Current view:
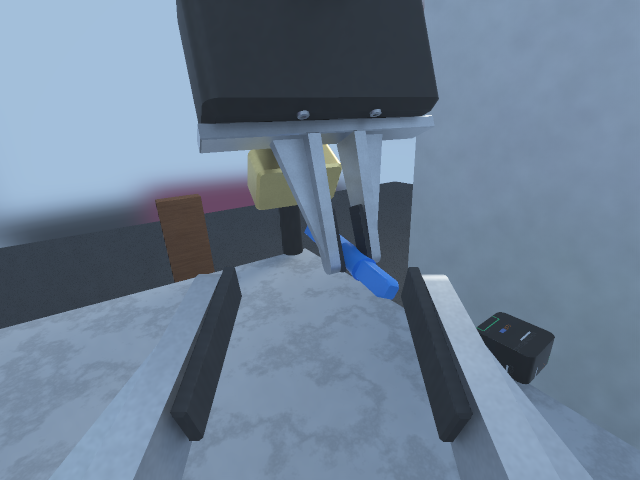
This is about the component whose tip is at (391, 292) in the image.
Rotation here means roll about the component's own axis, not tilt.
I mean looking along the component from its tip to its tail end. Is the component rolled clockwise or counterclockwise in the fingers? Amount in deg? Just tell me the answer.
clockwise, 27°
